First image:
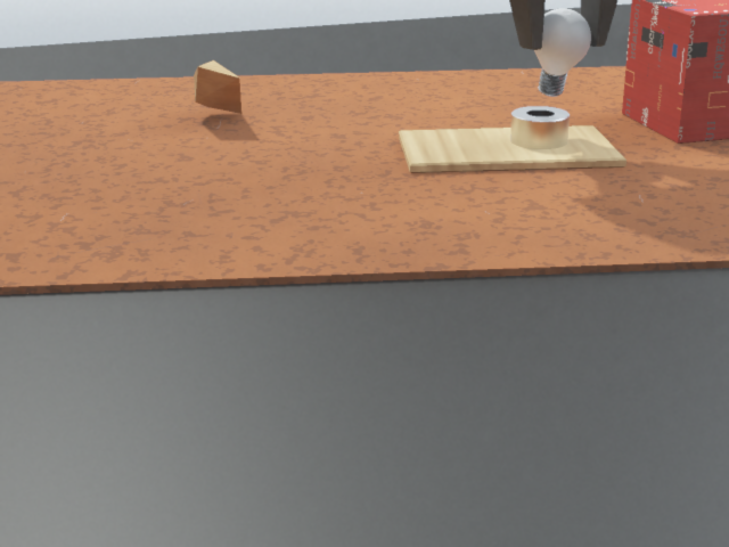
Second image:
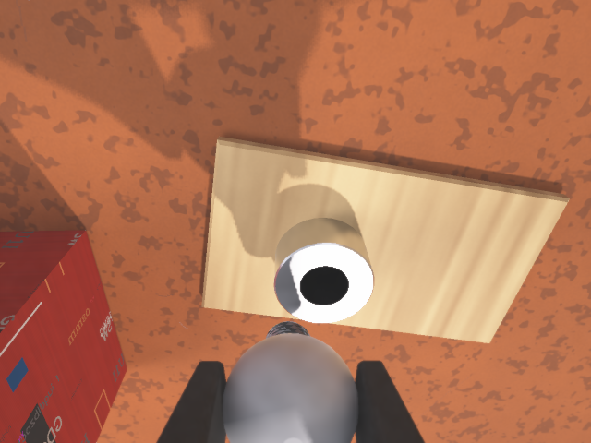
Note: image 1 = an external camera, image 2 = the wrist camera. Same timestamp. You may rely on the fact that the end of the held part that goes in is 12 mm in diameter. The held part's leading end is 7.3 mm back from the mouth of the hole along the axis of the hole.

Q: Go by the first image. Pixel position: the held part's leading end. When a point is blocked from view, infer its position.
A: (550, 89)

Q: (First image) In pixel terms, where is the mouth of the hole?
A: (540, 113)

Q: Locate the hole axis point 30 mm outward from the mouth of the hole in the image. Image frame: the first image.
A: (544, 46)

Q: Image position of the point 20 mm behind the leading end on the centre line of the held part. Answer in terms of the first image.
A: (558, 52)

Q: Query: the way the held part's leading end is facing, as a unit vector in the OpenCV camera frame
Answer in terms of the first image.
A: [-0.05, 0.72, 0.69]

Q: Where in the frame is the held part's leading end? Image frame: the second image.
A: (287, 342)

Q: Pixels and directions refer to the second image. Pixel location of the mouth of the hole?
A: (324, 286)

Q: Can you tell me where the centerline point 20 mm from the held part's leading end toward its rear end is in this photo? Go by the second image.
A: (289, 383)

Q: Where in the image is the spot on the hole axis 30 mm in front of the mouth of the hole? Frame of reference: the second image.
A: (336, 382)

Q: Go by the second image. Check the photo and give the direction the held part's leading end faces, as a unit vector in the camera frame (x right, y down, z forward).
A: [-0.04, -0.14, 0.99]

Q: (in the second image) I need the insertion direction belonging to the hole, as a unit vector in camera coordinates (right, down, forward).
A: [-0.02, -0.49, 0.87]

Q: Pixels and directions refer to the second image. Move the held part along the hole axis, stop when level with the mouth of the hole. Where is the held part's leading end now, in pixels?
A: (287, 322)

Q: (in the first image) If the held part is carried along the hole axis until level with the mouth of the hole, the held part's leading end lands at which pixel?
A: (549, 105)

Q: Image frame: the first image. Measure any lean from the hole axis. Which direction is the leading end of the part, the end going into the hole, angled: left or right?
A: left

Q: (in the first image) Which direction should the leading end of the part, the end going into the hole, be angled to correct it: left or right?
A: right

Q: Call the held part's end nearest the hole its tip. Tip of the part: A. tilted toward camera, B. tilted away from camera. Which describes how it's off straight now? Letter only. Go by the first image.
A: B

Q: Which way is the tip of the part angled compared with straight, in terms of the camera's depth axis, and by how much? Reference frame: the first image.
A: Away from the camera, 20°

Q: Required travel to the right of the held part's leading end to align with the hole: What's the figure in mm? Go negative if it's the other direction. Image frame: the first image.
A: -4

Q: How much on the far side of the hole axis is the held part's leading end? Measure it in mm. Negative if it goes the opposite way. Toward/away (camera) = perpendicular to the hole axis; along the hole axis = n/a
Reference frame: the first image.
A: 15

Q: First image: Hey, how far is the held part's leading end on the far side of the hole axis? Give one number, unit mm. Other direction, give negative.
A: 15

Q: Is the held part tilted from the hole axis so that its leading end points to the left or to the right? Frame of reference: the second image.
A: Left

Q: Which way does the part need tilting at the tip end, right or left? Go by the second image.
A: Right

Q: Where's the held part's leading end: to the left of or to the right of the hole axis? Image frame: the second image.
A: Left

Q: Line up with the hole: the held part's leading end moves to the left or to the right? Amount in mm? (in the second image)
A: 10 mm right
